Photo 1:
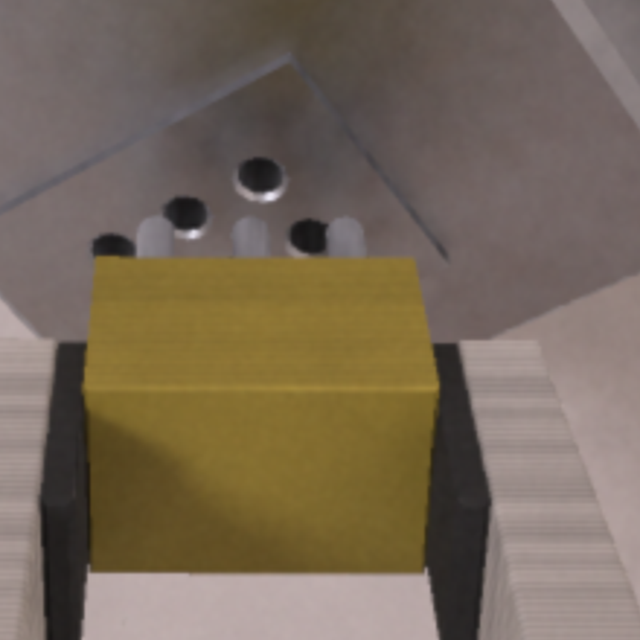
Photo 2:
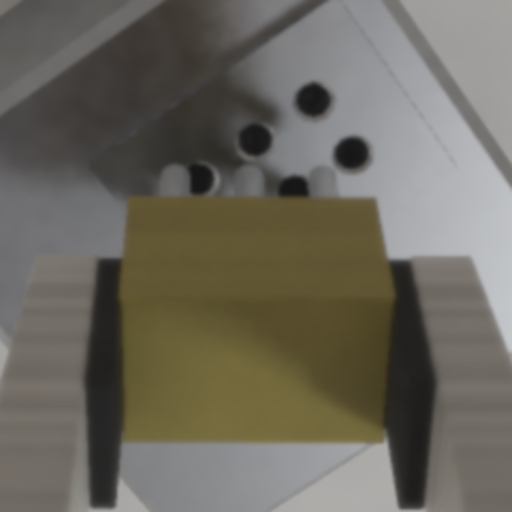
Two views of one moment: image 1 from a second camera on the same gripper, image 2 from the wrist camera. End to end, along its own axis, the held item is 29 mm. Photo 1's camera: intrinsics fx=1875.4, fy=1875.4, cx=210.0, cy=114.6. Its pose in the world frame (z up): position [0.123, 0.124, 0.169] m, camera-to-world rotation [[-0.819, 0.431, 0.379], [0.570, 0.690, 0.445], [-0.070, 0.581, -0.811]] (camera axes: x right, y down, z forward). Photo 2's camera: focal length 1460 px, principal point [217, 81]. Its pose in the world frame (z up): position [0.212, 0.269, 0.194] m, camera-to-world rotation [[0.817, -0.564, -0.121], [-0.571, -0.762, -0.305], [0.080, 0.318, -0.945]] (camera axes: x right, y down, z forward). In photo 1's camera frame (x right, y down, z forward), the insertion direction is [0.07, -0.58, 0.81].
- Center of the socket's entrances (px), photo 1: [211, 247]
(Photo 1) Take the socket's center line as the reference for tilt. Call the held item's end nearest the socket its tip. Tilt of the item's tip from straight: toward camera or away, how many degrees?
Away, 9°
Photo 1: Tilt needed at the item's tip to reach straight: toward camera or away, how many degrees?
Toward, 9°
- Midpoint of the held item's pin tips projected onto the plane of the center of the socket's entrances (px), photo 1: [253, 229]
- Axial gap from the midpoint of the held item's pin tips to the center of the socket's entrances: 5.9 mm
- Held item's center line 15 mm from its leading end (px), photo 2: [251, 287]
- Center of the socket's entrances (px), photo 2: [275, 168]
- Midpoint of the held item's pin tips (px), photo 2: [248, 208]
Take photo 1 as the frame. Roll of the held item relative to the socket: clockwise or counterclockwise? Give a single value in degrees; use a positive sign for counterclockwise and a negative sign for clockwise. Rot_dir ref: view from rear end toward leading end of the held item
-35
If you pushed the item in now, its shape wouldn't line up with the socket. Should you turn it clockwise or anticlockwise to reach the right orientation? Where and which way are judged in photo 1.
Turn it anticlockwise.
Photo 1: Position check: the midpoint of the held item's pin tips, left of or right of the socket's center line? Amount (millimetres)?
3.6 mm right
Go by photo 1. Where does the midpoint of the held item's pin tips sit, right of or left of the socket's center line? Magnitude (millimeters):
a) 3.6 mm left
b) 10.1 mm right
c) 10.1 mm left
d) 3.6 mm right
d
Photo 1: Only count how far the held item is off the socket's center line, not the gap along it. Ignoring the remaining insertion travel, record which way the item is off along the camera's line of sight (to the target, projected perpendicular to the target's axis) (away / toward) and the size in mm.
Toward, 2.5 mm
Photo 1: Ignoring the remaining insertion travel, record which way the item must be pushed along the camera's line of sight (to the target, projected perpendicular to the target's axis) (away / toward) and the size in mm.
Away, 2.5 mm
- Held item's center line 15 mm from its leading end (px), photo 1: [254, 374]
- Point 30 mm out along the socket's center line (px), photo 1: [183, 498]
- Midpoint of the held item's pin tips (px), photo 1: [249, 272]
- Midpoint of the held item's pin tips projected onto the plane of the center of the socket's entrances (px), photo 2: [242, 187]
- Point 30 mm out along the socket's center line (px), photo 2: [312, 287]
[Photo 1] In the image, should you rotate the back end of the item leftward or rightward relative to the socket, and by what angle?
Leftward, 4°
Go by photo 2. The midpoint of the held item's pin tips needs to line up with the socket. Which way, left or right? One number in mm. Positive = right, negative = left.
4.2
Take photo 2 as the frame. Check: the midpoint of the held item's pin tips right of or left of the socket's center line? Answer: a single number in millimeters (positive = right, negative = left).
-4.2
